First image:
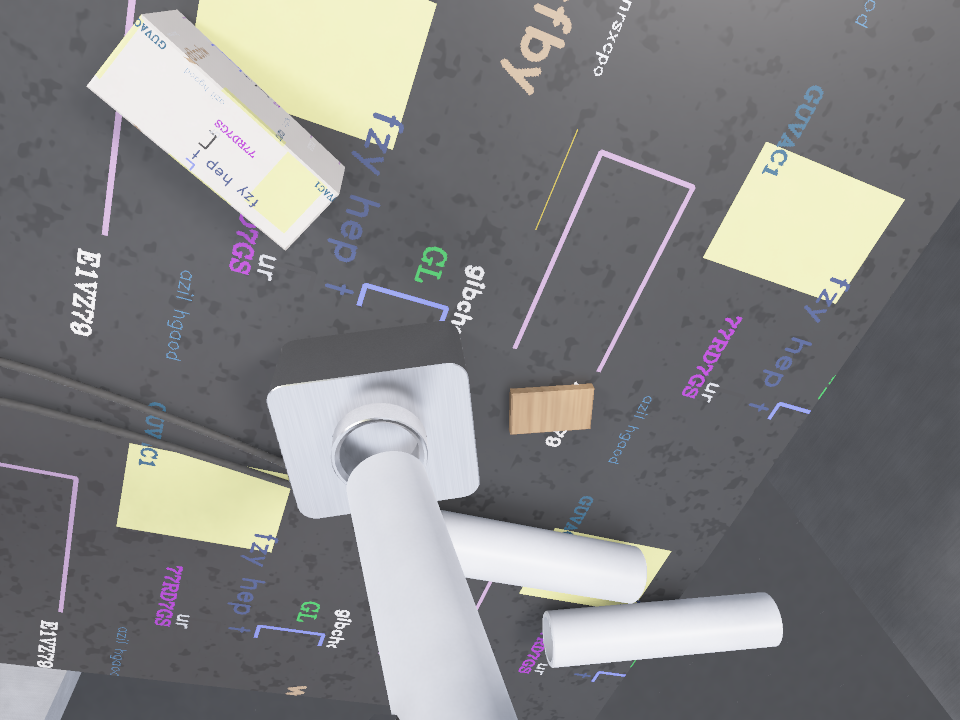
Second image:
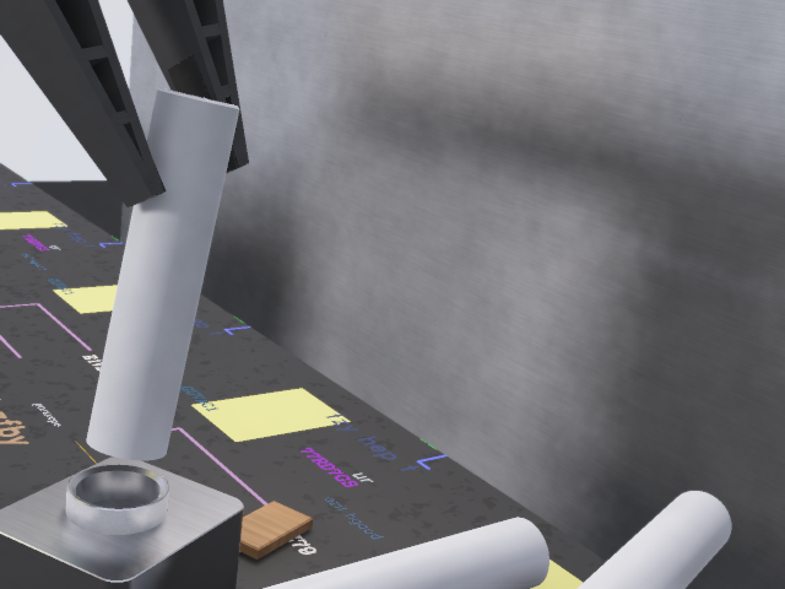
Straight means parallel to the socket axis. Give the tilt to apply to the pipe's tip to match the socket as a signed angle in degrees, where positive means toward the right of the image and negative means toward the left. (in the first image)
+10°
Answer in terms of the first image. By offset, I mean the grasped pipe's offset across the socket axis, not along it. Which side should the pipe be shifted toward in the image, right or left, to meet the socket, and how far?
Left, 2.3 mm
